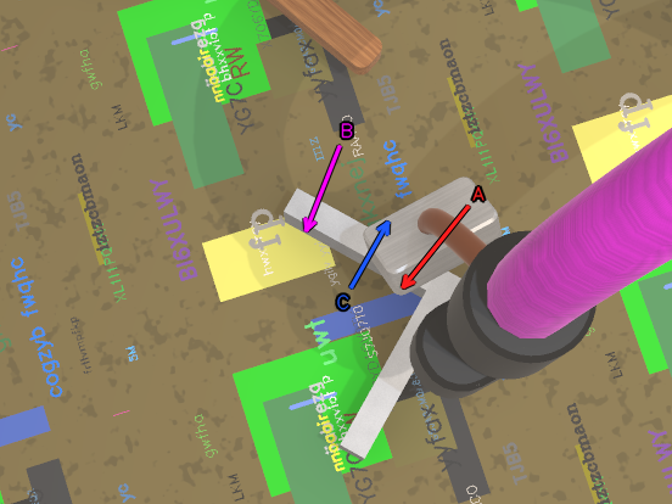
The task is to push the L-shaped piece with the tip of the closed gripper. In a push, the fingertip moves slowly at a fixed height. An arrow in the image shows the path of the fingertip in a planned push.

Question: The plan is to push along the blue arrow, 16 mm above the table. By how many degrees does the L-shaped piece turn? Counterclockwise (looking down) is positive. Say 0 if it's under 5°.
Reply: -17

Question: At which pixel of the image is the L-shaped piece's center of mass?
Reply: (382, 310)

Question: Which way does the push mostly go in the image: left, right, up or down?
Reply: up

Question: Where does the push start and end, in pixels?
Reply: From (351, 287) to (387, 223)
